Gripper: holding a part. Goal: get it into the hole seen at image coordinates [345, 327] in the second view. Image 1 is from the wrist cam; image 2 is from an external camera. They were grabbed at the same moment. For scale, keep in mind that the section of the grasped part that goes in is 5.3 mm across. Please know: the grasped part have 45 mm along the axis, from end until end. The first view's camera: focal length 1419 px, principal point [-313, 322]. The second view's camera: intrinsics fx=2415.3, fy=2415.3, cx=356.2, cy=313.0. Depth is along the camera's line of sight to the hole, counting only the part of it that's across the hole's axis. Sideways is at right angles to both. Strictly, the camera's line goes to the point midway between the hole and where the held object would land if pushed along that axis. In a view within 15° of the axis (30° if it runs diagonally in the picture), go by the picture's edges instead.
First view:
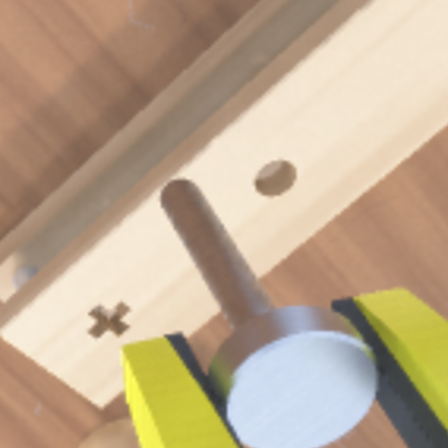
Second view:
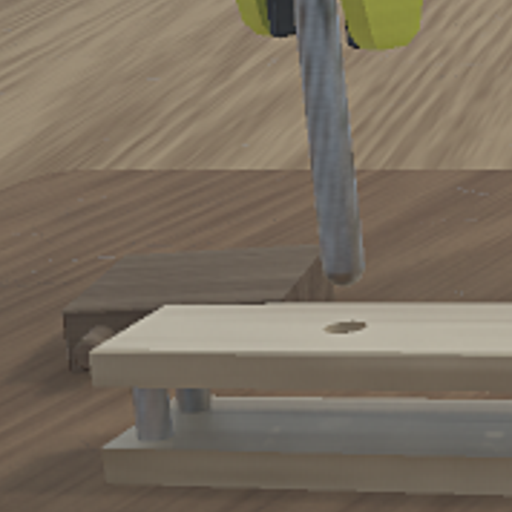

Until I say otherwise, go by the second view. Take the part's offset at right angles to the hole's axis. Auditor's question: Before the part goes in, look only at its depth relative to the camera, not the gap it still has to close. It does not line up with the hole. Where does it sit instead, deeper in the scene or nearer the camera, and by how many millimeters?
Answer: Nearer the camera, 18.7 mm

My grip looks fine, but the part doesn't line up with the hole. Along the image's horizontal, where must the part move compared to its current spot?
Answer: To the left of it.

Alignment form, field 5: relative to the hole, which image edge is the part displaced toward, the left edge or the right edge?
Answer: Right edge
